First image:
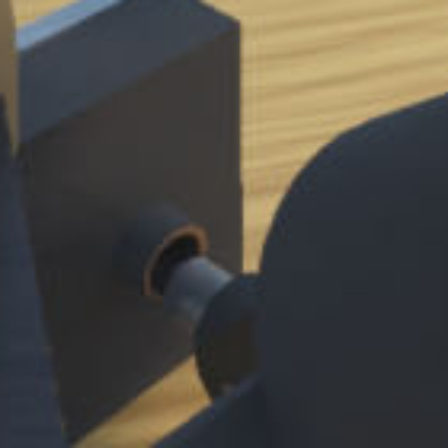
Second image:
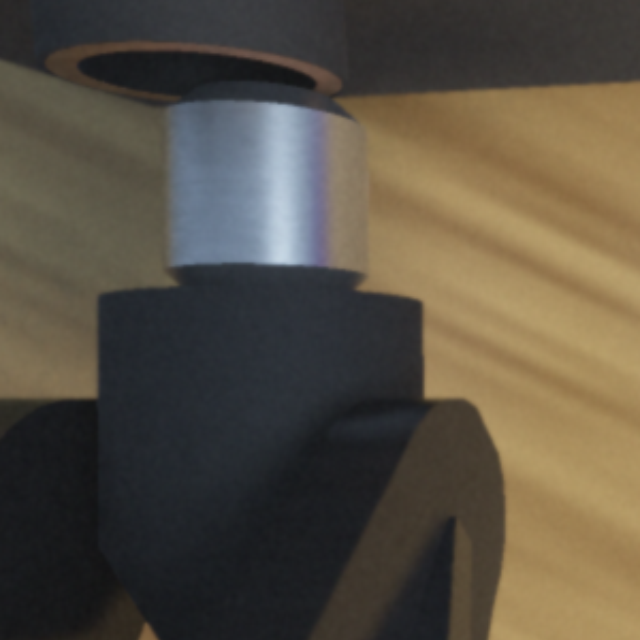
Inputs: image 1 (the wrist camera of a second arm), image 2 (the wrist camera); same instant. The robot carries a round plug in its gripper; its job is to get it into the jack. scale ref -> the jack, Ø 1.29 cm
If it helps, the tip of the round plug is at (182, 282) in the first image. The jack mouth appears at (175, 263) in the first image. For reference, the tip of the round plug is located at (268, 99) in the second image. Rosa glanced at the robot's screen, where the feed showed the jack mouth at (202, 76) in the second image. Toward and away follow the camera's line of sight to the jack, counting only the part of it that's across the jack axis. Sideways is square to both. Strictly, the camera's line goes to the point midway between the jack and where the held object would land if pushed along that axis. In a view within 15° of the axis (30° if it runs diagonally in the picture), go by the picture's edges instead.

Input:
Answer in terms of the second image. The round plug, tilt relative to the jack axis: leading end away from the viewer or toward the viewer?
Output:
away
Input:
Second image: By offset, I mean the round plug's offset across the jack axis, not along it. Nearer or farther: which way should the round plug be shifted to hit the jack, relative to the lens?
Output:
Nearer
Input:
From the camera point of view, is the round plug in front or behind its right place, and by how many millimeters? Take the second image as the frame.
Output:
Behind, 4 mm
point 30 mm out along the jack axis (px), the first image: (293, 354)
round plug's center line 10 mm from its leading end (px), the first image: (217, 308)
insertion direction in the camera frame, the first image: [-0.68, -0.34, 0.65]
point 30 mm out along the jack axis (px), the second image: (235, 540)
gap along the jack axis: 0 mm
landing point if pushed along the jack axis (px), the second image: (268, 94)
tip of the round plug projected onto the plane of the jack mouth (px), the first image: (180, 281)
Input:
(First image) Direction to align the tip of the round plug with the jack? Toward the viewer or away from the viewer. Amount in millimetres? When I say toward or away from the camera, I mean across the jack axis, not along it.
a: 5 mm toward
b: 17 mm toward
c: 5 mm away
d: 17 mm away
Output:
a
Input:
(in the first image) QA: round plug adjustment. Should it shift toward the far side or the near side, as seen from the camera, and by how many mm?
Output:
Near side, 5 mm
